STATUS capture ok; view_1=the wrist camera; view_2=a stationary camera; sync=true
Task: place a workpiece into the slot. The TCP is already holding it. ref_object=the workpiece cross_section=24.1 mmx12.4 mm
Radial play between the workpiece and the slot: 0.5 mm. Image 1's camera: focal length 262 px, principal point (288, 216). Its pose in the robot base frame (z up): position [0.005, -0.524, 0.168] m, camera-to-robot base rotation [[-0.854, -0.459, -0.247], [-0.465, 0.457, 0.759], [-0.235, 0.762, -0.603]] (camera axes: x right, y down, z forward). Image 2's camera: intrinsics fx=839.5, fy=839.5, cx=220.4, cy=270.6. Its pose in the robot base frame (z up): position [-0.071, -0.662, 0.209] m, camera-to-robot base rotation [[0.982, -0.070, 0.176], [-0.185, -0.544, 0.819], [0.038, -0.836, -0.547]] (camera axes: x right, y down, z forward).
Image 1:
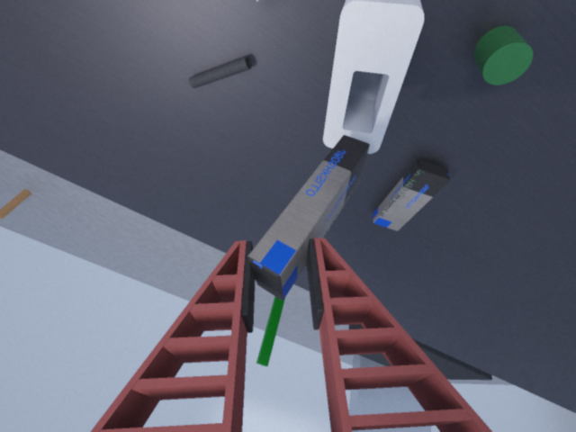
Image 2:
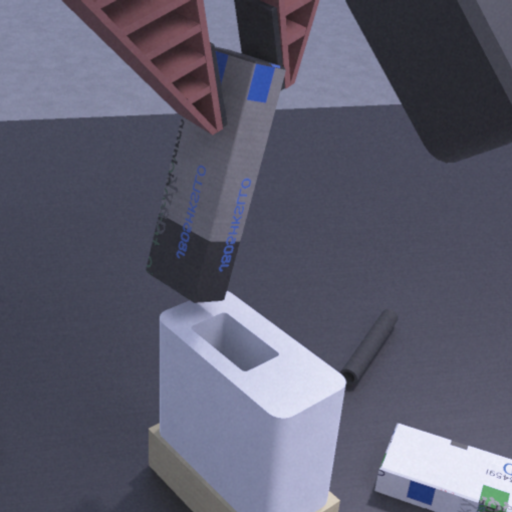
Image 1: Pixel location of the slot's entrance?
(363, 104)
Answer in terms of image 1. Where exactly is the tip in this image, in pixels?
(352, 159)
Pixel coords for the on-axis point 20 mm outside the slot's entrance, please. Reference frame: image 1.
(360, 132)
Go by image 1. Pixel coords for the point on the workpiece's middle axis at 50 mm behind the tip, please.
(295, 240)
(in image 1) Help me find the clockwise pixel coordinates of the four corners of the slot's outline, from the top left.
(353, 70), (390, 74), (371, 133), (341, 129)
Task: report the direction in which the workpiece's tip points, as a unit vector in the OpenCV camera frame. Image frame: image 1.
[0.54, -0.70, 0.47]
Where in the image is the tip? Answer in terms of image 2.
(184, 286)
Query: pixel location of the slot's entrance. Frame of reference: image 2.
(234, 340)
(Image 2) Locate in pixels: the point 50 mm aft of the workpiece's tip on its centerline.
(225, 122)
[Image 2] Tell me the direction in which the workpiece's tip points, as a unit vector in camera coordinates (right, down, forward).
[-0.24, 0.92, 0.29]
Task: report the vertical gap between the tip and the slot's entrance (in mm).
5.9 mm
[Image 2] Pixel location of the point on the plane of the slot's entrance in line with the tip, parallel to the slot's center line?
(183, 302)
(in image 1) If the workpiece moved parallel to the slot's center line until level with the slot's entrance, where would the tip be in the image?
(353, 151)
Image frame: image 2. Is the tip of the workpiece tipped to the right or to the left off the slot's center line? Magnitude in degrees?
Left, 12°
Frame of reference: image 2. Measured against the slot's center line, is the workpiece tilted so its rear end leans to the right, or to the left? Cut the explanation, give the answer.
Right
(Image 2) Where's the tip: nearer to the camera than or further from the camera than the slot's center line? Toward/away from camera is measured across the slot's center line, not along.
Further
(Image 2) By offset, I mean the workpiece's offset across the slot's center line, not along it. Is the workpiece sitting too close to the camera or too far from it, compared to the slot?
Too far
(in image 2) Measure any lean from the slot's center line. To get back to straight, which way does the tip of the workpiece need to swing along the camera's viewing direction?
Away from the camera
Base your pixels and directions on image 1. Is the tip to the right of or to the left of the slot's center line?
Left
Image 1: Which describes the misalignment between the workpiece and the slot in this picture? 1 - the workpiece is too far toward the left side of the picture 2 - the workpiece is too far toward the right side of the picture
1
